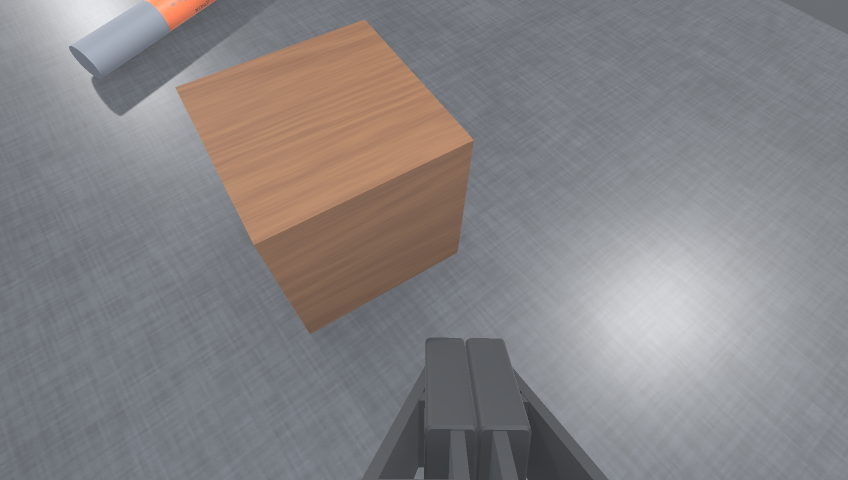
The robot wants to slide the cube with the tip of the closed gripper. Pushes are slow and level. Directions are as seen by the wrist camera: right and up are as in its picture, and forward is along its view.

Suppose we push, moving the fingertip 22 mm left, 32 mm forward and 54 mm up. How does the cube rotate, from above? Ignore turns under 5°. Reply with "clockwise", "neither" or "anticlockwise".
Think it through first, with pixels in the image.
The push goes from [463, 371] to [385, 167].
In the image, it goes mostly up.
The center of mass is at [336, 181]. Projected to the push's height, it's at [334, 172].
The push's line passes right of the center of mass.
Pushing up, right of the center of mass, turns it counterclockwise.
Answer: anticlockwise

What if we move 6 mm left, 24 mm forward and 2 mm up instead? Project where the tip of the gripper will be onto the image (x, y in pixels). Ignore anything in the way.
[435, 339]

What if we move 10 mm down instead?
[463, 411]

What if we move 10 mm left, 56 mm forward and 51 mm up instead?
[423, 187]

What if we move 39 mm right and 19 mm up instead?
[625, 292]

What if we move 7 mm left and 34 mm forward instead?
[430, 339]

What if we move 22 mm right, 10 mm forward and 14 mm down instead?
[542, 413]
